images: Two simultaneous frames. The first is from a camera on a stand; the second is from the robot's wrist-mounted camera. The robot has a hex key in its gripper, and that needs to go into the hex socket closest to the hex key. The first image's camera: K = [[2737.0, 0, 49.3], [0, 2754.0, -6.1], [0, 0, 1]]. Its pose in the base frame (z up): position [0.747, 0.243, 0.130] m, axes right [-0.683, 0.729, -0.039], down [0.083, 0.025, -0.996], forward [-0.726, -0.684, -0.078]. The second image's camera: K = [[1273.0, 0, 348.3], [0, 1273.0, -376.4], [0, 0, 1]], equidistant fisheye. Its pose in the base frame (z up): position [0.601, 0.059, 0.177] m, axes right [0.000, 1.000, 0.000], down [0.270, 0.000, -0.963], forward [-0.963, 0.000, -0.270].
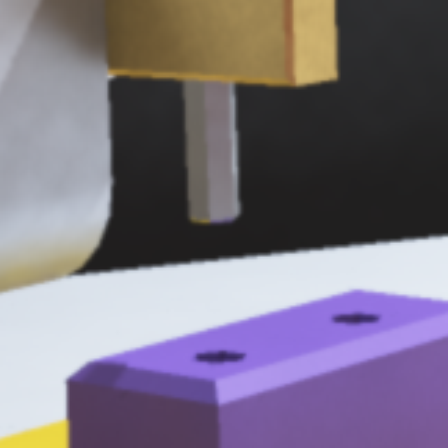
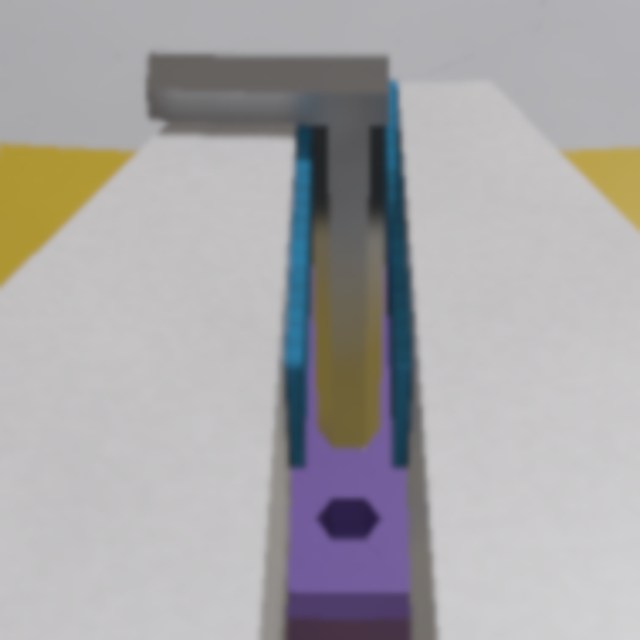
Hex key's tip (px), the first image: (214, 219)
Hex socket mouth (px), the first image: (218, 357)
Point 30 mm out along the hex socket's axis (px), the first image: (209, 73)
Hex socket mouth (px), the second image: (348, 518)
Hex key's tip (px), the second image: (348, 430)
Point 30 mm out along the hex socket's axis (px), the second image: (348, 318)
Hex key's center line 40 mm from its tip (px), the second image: (348, 84)
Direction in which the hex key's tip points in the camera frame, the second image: [0.00, 0.96, 0.28]
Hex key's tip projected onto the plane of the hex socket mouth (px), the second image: (348, 518)
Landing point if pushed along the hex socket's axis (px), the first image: (219, 357)
